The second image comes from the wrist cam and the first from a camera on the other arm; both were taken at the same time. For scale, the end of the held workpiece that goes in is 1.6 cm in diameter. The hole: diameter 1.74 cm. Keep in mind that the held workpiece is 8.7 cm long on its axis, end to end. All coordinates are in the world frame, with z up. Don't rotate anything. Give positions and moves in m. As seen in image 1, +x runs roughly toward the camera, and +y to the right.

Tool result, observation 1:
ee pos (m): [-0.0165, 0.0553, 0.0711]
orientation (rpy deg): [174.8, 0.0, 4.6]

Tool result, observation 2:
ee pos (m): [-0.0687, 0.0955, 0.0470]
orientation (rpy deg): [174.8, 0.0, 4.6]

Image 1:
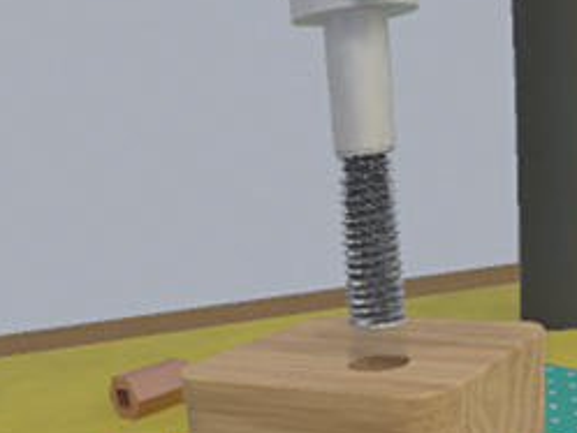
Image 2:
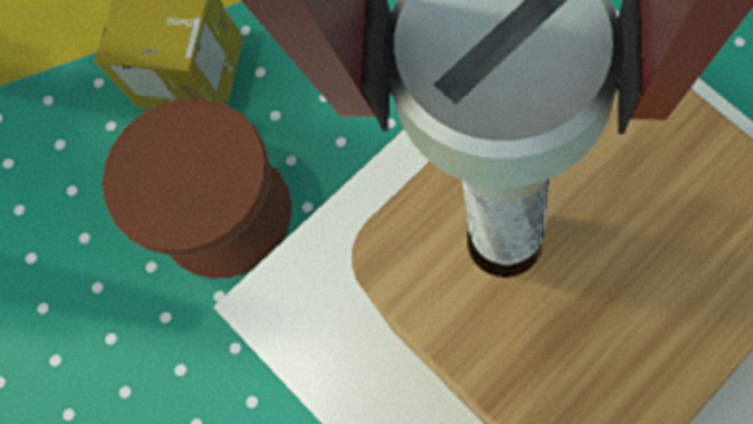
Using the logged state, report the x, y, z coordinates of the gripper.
[-0.0687, 0.0955, 0.0470]
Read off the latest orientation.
[174.8, 0.0, 4.6]
